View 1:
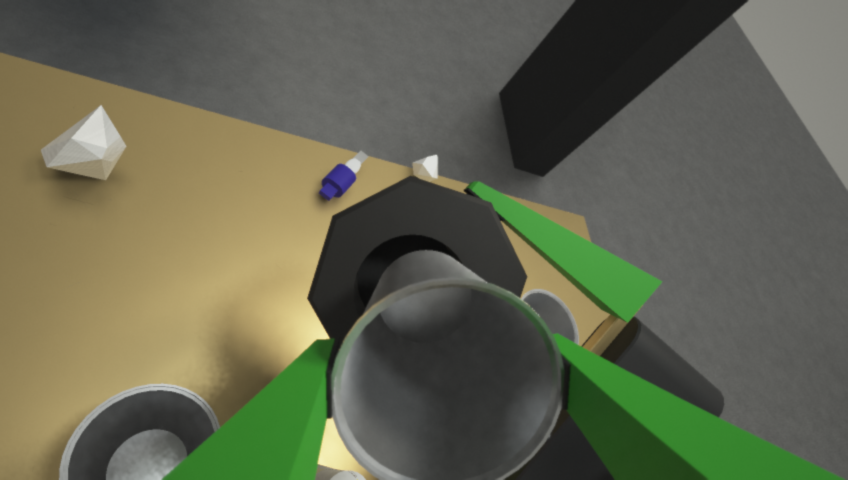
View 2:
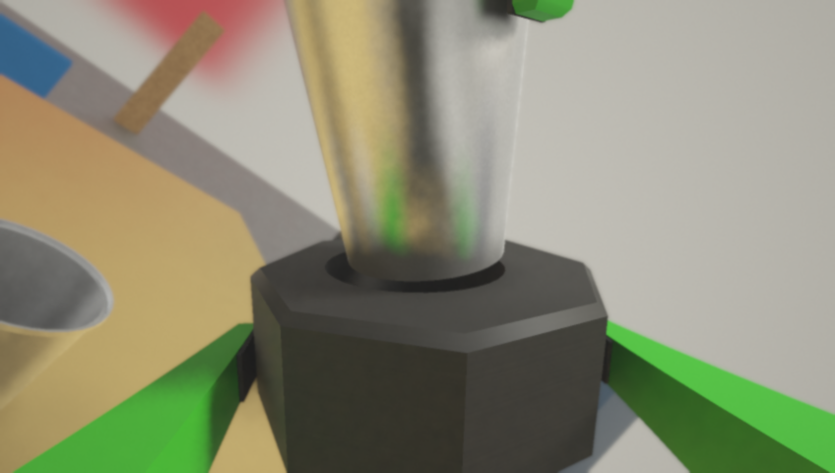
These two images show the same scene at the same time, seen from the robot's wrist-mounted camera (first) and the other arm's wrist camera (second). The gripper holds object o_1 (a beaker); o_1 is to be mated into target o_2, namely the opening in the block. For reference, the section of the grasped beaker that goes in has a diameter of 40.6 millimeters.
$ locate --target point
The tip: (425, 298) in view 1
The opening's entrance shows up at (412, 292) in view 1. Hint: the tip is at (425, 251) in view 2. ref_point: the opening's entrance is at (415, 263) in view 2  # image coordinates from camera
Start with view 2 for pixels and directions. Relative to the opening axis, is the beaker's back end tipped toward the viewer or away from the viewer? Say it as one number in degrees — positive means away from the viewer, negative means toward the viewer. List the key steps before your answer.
If it were straight, the beaker would be seen about 76° from end-on
It's seen about 72° from end-on
Its back end leans 76 - 72 = 4° toward the viewer, so its tip points away from the viewer
Answer: -4
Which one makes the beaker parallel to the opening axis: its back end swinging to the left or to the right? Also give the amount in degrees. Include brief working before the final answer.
Tip at (425, 251)
50 mm back along its center line: (411, 47)
If it were straight, that would be at (429, 49)
The difference has a component of 18.1 px to the left
At about 4.22 px/mm, that's 18.1 / 4.22 = 4.3 mm
Its back end leans asin(4.3 / 50) = 5° that way, so its tip points to the right
Answer: Right, 5°
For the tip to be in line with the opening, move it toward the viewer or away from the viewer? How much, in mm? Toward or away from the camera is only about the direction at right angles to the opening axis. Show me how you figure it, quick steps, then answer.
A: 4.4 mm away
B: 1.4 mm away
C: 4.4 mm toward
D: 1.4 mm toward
View 2: tip at (425, 251), opening at (415, 263)
View 1: tip at (425, 298), opening at (412, 292)
Let g be the gap along the axis, d the offset away from view 2's camera, and s the offset to the right in view 2
s ≈ 2.7 mm
In view 2 it looks 3.2 mm out along the axis: 0.96 g + 0.27 d = 3.2
In view 1 it looks 3.8 mm out along the axis: 0.22 g - 0.89 d - 0.41 s = 3.8
Solving: g = 4.6 mm, d = -4.4 mm
Answer: A
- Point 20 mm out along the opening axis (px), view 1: (415, 303)
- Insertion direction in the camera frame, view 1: [-0.09, -0.09, 0.99]
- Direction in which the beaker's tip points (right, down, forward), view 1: [-0.08, -0.20, 0.98]
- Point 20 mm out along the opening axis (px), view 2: (416, 191)
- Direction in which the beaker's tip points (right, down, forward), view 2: [0.07, 0.96, 0.28]
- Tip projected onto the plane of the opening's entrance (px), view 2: (425, 268)
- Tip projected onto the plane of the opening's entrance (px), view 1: (424, 295)
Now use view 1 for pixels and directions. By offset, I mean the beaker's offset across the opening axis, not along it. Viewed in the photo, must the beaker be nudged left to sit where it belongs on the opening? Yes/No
Yes
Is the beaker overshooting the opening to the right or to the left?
right
